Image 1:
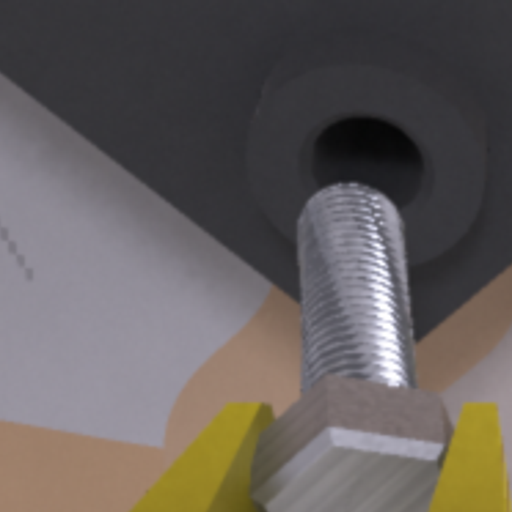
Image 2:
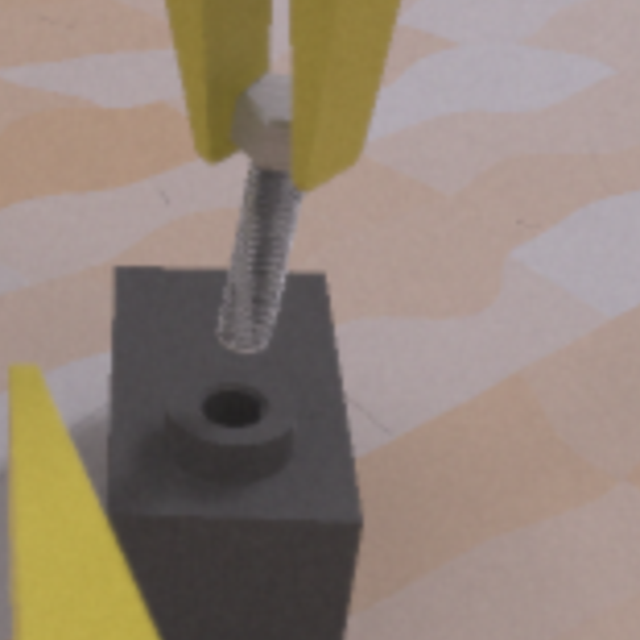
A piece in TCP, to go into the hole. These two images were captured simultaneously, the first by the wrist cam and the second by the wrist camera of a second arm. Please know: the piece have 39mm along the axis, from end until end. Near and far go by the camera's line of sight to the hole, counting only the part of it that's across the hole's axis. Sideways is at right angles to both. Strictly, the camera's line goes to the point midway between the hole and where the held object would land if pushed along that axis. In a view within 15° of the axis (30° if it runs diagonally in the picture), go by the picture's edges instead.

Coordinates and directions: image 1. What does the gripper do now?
Swing the piece's tail end 6.5° to the left, pivoting on its tip. Move the piece 1 mm further from the camera. Then guide it straight in.
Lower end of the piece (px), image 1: [351, 225]
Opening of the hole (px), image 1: [366, 171]
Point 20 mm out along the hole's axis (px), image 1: [344, 292]
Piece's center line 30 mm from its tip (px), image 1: [363, 439]
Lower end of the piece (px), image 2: [243, 336]
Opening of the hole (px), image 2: [232, 404]
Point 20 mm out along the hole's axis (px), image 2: [243, 289]
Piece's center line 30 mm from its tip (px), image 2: [281, 158]
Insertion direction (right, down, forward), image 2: [-0.02, 0.77, 0.64]
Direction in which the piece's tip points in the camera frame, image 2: [-0.10, 0.71, 0.70]
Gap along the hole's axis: 11 mm
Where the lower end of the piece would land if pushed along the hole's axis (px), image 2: [237, 401]
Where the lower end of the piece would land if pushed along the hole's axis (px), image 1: [363, 159]
